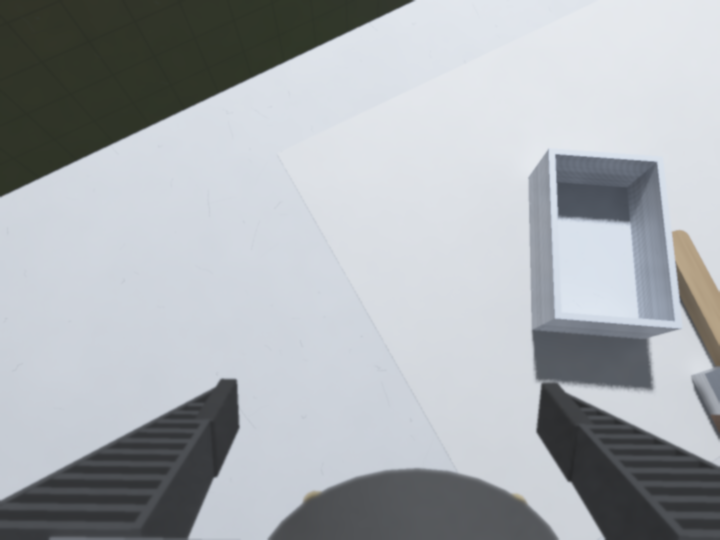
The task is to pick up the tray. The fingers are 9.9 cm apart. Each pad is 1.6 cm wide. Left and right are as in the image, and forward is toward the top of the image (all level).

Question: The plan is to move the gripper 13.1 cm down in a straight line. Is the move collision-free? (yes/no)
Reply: yes
